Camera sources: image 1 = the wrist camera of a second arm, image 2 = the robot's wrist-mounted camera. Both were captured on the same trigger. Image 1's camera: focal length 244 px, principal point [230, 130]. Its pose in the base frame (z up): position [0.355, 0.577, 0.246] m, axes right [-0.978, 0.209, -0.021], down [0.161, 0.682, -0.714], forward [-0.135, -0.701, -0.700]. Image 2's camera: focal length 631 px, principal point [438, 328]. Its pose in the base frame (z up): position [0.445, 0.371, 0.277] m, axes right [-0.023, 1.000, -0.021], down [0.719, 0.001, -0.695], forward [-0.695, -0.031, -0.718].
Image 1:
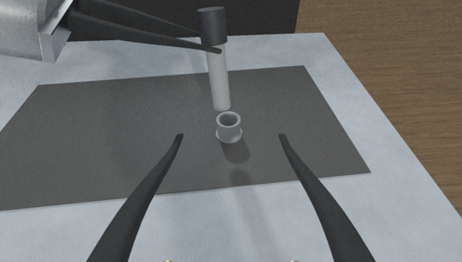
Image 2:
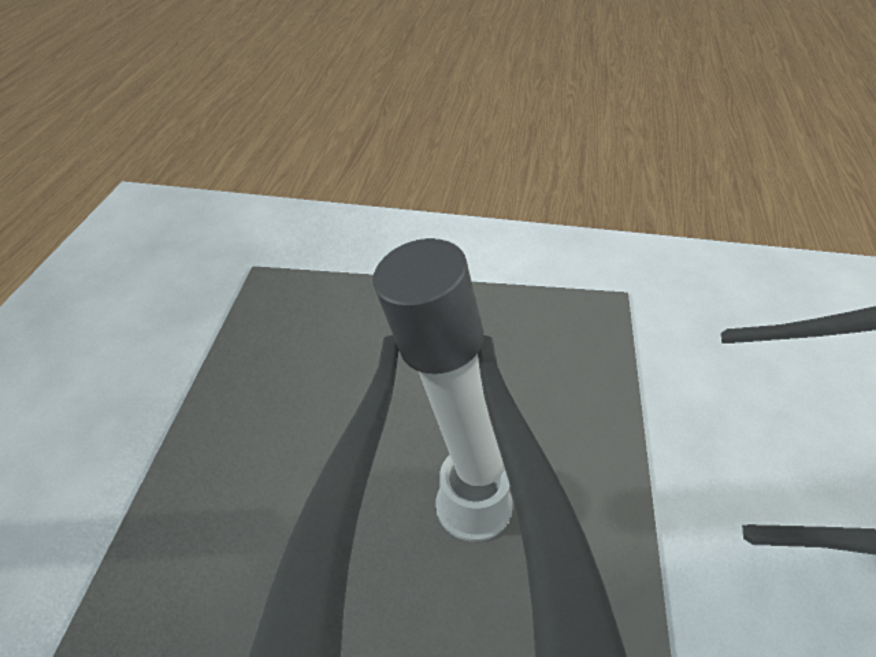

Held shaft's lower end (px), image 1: [222, 106]
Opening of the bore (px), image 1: [228, 119]
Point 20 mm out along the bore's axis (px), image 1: [227, 105]
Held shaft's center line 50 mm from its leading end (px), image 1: [216, 59]
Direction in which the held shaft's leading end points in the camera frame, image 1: [0.08, 0.83, 0.56]
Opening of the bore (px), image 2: [475, 475]
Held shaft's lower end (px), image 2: [480, 462]
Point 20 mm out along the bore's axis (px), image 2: [476, 446]
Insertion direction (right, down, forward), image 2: [0.02, 0.70, 0.72]
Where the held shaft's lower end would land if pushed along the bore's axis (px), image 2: [479, 491]
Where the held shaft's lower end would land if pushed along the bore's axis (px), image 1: [222, 120]

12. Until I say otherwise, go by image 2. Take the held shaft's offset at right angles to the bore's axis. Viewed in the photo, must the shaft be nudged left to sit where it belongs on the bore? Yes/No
Yes

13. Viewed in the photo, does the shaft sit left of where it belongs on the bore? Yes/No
No

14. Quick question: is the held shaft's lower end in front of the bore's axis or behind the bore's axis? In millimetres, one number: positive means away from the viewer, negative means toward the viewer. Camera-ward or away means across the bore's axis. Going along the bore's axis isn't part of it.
-6.4

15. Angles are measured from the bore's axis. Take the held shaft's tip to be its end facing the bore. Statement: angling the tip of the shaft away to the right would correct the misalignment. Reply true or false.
false

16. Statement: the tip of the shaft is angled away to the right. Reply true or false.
true

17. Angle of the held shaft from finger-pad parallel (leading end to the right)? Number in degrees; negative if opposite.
12.2

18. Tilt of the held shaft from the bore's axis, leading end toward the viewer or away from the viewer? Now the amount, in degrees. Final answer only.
Away, 2.1 degrees

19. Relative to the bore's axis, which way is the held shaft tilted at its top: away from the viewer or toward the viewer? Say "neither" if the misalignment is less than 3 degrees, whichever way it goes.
neither
